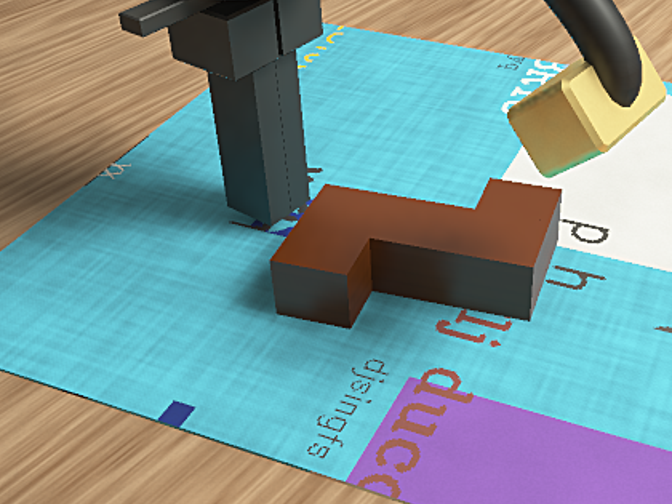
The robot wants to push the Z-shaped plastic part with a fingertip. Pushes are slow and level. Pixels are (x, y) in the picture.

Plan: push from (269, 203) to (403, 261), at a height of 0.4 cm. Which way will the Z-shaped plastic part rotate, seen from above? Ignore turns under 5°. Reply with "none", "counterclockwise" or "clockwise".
none
